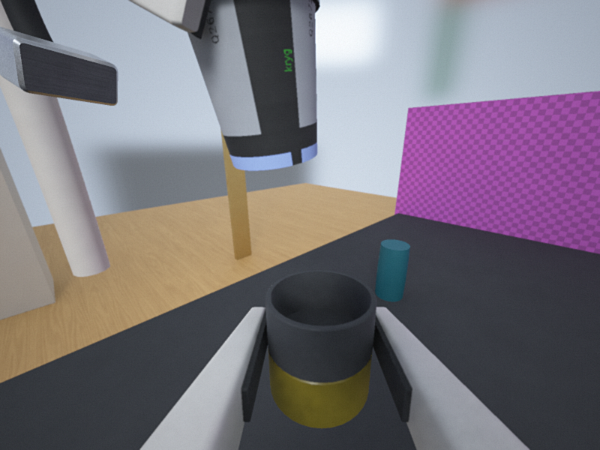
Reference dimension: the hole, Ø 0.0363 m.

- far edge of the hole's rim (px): (316, 271)
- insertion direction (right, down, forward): [0.00, 0.96, 0.29]

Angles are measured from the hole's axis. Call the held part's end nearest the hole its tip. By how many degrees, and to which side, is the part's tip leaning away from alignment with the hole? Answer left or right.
7 degrees, right

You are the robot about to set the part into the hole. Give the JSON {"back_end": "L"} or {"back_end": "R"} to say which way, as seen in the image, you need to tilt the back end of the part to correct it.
{"back_end": "R"}
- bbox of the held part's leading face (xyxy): [233, 148, 317, 170]
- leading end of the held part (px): (275, 157)

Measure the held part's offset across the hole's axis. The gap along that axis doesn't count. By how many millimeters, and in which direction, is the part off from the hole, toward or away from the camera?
25 mm away from the camera

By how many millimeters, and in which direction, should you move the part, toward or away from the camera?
25 mm toward the camera
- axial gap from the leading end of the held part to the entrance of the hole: 48 mm
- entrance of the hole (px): (320, 293)

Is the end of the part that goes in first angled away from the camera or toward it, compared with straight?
away

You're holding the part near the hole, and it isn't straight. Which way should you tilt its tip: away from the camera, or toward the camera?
toward
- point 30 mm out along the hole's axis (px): (322, 213)
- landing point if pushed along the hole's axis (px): (279, 265)
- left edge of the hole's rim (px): (270, 294)
